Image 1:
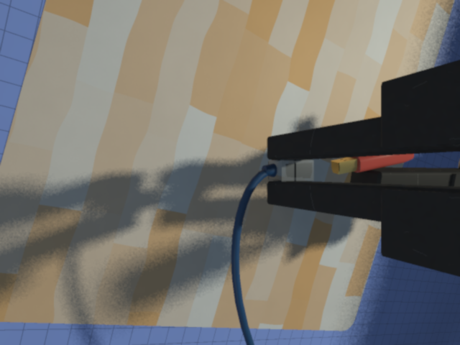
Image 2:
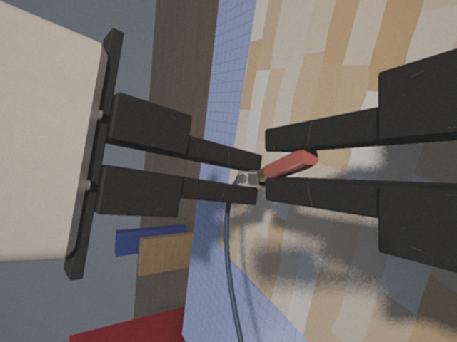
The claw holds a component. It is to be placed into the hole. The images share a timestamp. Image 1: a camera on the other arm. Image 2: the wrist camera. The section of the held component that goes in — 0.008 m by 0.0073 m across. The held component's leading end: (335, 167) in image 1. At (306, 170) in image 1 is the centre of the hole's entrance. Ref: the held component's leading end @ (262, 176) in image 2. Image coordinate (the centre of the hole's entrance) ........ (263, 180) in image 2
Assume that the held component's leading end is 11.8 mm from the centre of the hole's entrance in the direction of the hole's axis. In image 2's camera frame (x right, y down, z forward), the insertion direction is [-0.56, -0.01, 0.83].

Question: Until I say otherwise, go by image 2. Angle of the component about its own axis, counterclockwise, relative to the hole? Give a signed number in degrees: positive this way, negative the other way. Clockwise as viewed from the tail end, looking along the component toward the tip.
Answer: 9
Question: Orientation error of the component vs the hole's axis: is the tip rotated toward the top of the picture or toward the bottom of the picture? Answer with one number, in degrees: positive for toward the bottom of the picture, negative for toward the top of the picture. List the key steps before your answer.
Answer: Tip at (262, 176)
50 mm back along its center line: (310, 156)
If it were straight, that would be at (328, 179)
The difference has a component of 21.3 px toward the top of the picture
At about 2.02 px/mm, that's 21.3 / 2.02 = 10.5 mm
Its tail end leans asin(10.5 / 50) = 12° that way, so its tip points toward the bottom of the picture
Answer: 12
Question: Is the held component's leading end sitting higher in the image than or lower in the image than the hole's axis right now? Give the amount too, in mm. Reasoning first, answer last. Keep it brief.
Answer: Tip at (262, 176), hole at (263, 180)
Gap along the axis ≈ 11.8 mm
Pushed straight in, it lands at (251, 175)
Its miss has a component of 3.7 px toward the top of the picture
Scale that way ≈ 1.42 px/mm
Offset = 3.7 / 1.42 = 2.6 mm
Answer: Higher, 2.6 mm
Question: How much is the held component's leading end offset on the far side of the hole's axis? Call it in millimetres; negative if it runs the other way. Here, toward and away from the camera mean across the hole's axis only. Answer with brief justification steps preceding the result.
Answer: Image 2: tip at (262, 176), hole at (263, 180)
Image 1: tip at (335, 167), hole at (306, 170)
Let g be the gap along the axis, d the offset away from image 2's camera, and s the offset downward in image 2
s ≈ -2.6 mm
In image 2 it looks -0.4 mm out along the axis: 0.66 g + 0.75 d + 0.01 s = -0.4
In image 1 it looks 16.1 mm out along the axis: 0.75 g - 0.66 d - 0.06 s = 16.1
Solving: g = 11.7 mm, d = -10.8 mm
Answer: -10.8
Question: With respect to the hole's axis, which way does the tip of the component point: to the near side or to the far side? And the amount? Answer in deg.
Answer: Far side, 14°
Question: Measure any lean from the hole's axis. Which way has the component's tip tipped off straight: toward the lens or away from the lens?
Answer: Away from the lens, by 14°.
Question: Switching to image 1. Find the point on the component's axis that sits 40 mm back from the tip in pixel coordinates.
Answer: (393, 155)
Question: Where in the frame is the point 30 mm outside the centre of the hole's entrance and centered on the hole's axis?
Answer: (342, 170)
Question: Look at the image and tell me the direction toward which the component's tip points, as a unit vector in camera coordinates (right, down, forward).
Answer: [-0.97, 0.19, -0.18]
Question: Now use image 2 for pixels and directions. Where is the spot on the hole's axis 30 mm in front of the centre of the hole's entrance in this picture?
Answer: (294, 182)
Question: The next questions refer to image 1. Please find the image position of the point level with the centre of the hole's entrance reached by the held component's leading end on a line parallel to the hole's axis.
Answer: (319, 167)
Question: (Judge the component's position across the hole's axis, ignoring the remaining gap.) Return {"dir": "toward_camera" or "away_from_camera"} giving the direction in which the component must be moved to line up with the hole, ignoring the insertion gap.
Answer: {"dir": "away_from_camera"}
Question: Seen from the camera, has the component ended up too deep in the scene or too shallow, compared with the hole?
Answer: Too shallow
